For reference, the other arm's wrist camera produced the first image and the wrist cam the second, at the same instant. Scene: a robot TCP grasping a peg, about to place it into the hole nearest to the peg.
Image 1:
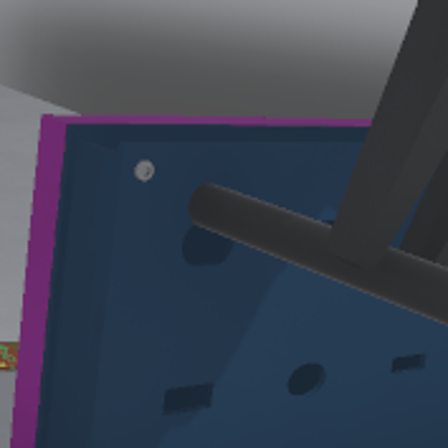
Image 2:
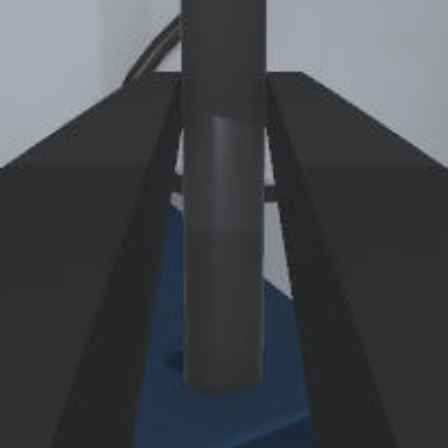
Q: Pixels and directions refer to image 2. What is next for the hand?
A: Roll the peg 15° counterclockwise, as seen from its tail end. Move the peg 4 mm left and 7 mm away from the camera. Then slide it straight in.
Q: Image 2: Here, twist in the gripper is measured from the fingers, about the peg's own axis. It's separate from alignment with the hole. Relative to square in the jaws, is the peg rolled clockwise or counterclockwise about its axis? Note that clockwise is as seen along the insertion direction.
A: counterclockwise
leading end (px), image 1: [213, 207]
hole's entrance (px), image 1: [208, 243]
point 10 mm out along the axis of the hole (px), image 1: [238, 255]
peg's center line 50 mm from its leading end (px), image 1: [381, 271]
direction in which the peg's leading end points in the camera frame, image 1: [-0.64, -0.26, 0.72]
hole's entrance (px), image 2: [201, 353]
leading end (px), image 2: [223, 376]
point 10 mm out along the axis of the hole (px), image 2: [201, 303]
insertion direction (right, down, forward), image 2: [0.00, 0.98, 0.21]
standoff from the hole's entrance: 0 mm
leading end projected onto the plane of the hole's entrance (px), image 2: [223, 376]
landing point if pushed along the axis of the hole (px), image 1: [212, 206]
